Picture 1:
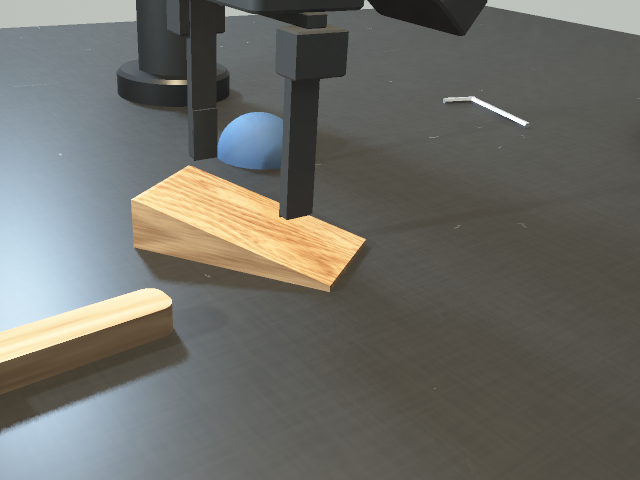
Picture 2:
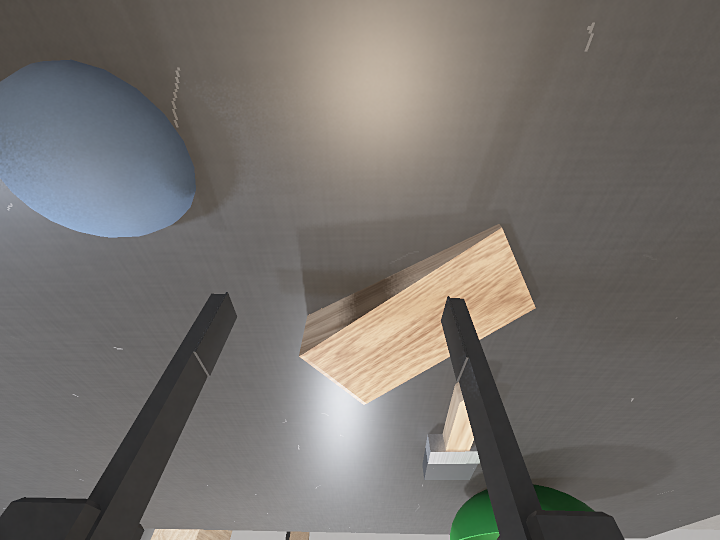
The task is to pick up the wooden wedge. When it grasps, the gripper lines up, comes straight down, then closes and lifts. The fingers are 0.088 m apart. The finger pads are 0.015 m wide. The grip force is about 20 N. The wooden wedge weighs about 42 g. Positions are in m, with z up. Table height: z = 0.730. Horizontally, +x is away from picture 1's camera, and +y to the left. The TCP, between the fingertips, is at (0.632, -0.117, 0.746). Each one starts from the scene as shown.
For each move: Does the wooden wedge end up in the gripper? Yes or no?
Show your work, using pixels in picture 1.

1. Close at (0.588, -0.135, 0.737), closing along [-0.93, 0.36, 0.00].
Open fingertips: (230, 275) and (309, 205)
Their height above the table: 0.007 m
Way in: clear.
The fingers overlap it by 0.006 m from their tips.
Width at the pads: 0.052 m
Once gripped, the pads press on it head-on.
Weight: about 42 g
Center of mass: (228, 225), 0.023 m horizontally from the middle of where it's gripped
The pads can hold that.
Answer: Yes

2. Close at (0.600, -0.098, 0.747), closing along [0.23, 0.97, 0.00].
Open fingertips: (114, 191) and (287, 217)
Their height above the table: 0.017 m
Way in: clear.
The fingers overlap it by 0.007 m from their tips.
They meet a corner or a slope.
That's too steep for friction to hold.
Answer: No

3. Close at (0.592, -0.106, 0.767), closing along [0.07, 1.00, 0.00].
Open fingertips: (118, 164) and (309, 178)
Their height above the table: 0.037 m
Way in: clear.
Between the pads: nothing. They close 0.013 m short of it.
Answer: No

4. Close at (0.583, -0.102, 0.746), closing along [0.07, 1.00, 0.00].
Open fingertips: (106, 212) and (297, 227)
Their height above the table: 0.016 m
Way in: clear.
The fingers overlap it by 0.008 m from their tips.
They meet a corner or a slope.
That's too steep for friction to hold.
Answer: No

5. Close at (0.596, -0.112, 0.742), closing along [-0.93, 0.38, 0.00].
Open fingertips: (178, 254) and (268, 189)
Their height above the table: 0.012 m
Way in: clear.
The fingers overlap it by 0.007 m from their tips.
Width at the pads: 0.052 m
Once gripped, the pads press on it head-on.
Weight: about 42 g
Center of mass: (228, 225), 0.001 m horizontally from the middle of where it's gripped
The pads can hold that.
Answer: Yes
